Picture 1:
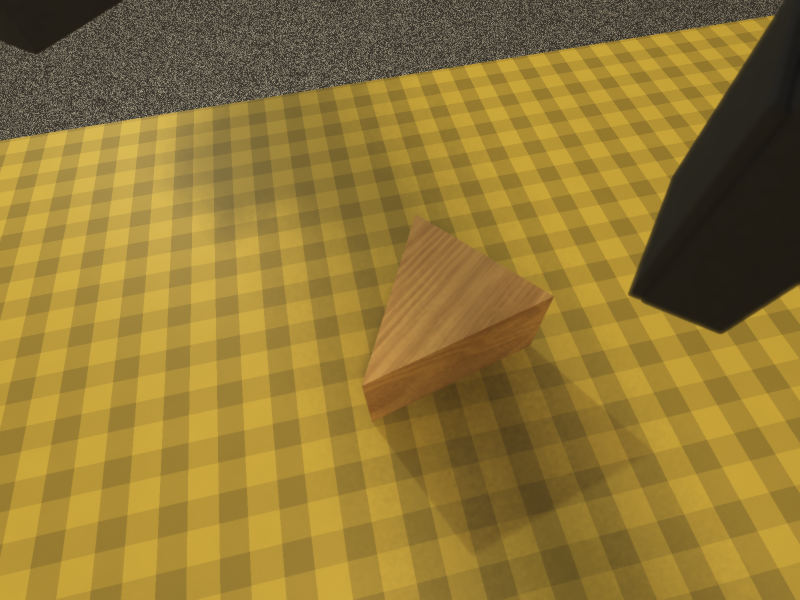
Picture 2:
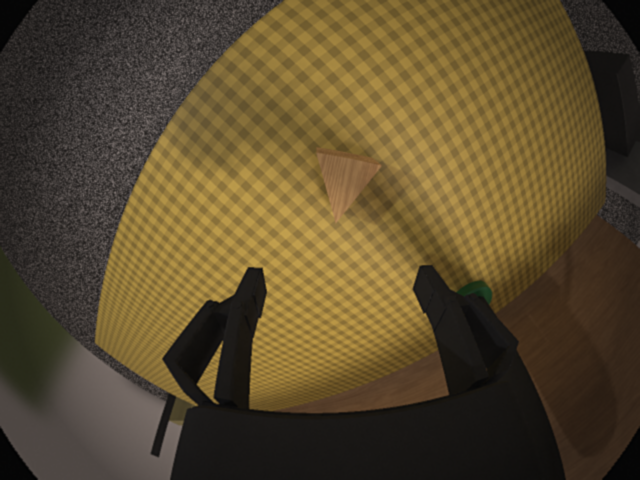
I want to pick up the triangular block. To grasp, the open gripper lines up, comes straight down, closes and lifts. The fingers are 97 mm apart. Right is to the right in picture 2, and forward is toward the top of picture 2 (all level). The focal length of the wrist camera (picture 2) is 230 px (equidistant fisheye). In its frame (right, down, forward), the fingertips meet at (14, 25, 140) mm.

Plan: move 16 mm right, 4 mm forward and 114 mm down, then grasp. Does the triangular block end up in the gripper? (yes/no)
yes

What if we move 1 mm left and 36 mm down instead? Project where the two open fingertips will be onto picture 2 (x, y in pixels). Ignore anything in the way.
(272, 249) and (399, 248)

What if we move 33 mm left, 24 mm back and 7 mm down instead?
(229, 297) and (362, 298)

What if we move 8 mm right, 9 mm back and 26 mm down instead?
(283, 266) and (410, 264)

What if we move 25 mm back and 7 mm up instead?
(269, 315) and (409, 311)

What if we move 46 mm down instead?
(275, 242) and (396, 241)

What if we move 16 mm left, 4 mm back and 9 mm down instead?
(245, 275) and (388, 274)

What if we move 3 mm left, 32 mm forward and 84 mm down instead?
(276, 188) and (386, 188)

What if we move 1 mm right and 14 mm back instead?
(270, 295) and (412, 292)
